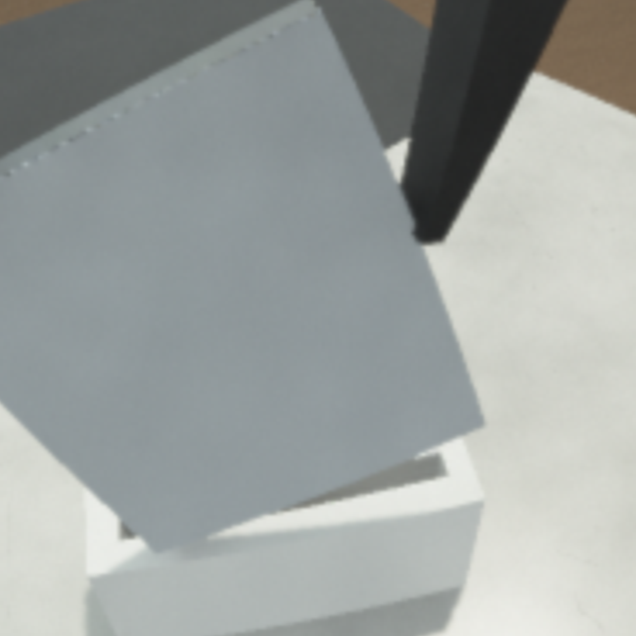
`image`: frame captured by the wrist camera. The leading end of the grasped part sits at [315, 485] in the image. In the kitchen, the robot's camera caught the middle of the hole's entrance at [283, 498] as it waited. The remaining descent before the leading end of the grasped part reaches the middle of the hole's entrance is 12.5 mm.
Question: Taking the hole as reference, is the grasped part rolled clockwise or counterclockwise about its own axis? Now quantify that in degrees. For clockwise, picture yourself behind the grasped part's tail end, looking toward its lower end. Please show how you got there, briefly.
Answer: Across its lower end, its midline runs from [155, 543] to [482, 415]
Matched to the hole, that would run from [155, 543] to [482, 415]
So it's rolled about 0°
Answer: 0 deg

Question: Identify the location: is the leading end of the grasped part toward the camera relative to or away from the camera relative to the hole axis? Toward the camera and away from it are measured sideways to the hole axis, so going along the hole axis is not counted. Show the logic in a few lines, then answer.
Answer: Lower end at [315, 485], hole at [283, 498]
Gap along the axis ≈ 12.5 mm
Pushed straight in, it lands at [317, 520]
Its miss has a component of 25.4 px toward the camera
Scale that way ≈ 3.98 px/mm
Offset = 25.4 / 3.98 = 6.4 mm
Answer: toward

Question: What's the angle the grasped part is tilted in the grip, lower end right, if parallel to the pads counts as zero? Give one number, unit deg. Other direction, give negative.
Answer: 32

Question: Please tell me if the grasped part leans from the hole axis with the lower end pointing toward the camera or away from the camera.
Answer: away

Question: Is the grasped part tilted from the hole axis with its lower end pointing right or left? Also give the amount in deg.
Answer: 17 deg right

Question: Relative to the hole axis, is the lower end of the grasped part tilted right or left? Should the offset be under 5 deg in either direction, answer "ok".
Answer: right
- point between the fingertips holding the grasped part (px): [176, 223]
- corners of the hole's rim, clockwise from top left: [118, 515], [440, 451], [449, 474], [119, 539]
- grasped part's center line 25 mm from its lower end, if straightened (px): [308, 402]
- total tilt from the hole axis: 17 deg
